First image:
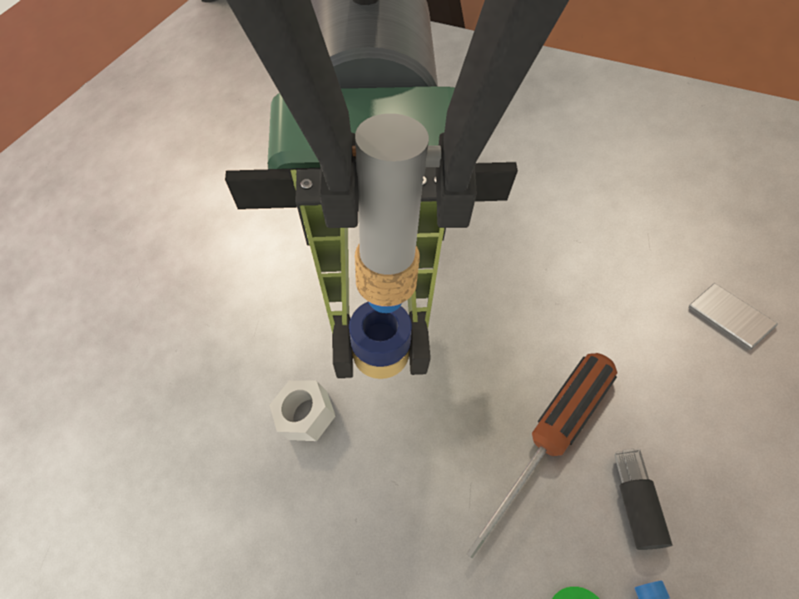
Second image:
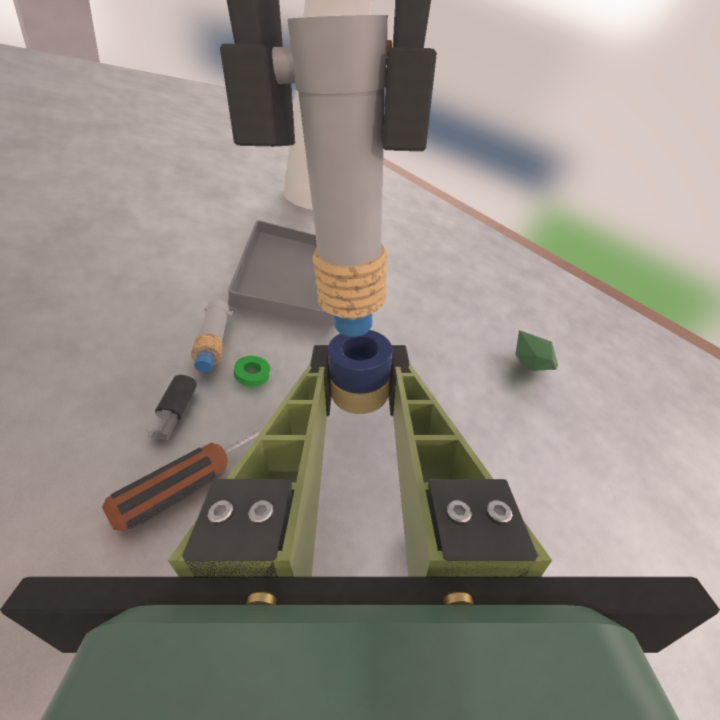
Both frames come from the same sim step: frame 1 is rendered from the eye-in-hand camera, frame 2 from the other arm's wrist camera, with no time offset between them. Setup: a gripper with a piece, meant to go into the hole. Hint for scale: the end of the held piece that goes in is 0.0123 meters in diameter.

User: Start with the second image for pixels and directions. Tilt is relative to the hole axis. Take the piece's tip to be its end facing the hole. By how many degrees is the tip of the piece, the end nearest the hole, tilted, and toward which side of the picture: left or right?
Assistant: 2° to the right
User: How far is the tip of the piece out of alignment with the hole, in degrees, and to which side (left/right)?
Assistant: 2 degrees, right
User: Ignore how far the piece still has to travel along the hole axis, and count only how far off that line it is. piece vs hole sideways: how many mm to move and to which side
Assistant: 2.1 mm, right
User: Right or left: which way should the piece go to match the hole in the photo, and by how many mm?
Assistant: Right, 2.1 mm
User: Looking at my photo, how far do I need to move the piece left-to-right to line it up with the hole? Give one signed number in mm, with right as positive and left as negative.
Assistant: +2.1 mm
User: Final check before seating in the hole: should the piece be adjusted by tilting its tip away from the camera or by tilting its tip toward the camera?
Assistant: It should be adjusted by tilting its tip 3° toward the camera.
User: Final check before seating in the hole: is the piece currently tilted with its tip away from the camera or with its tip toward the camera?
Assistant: It is tilted with its tip 3° away from the camera.
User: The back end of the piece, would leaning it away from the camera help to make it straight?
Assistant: Yes
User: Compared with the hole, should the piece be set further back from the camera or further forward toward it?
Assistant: Further back
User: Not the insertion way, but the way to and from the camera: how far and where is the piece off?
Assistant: 3.5 mm too close to the camera
